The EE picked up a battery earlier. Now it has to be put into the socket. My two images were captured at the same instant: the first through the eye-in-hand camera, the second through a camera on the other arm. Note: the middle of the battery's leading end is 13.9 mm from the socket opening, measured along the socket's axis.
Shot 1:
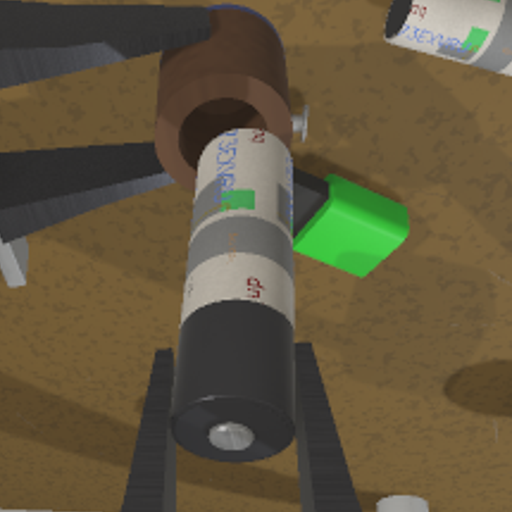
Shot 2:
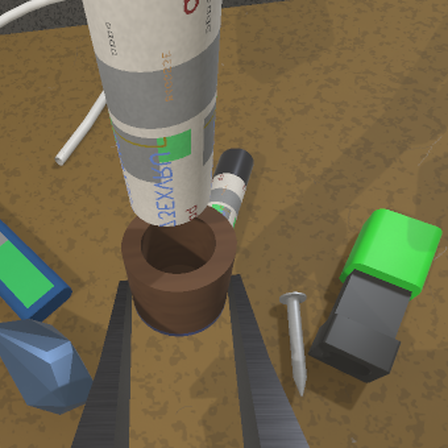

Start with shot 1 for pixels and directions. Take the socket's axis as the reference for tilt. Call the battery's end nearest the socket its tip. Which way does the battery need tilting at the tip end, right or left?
Left

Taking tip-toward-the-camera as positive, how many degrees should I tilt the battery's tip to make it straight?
2 degrees

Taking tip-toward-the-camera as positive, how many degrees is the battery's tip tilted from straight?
-2 degrees

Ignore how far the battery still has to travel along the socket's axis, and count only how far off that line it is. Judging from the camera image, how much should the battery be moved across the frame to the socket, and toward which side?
5 mm toward the left

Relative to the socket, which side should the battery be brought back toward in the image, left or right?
Left

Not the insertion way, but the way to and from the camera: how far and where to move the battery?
2 mm farther from the camera

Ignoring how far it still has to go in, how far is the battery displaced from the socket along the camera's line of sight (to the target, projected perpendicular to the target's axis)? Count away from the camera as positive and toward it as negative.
-2 mm
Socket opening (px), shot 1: [222, 139]
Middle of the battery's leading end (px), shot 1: [244, 169]
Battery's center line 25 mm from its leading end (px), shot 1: [240, 246]
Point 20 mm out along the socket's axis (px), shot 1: [223, 195]
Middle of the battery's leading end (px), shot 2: [169, 194]
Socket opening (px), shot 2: [177, 242]
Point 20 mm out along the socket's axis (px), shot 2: [176, 189]
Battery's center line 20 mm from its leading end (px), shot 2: [163, 126]
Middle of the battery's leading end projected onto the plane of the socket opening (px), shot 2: [171, 229]
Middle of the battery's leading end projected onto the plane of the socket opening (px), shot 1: [243, 131]

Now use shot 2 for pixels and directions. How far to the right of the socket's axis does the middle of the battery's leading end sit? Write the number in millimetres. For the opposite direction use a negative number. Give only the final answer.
-2

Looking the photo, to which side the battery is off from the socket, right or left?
Left

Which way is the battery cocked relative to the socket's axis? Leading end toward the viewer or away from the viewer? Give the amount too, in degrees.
3 degrees away

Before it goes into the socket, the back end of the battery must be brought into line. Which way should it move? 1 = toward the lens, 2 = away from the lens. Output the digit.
2
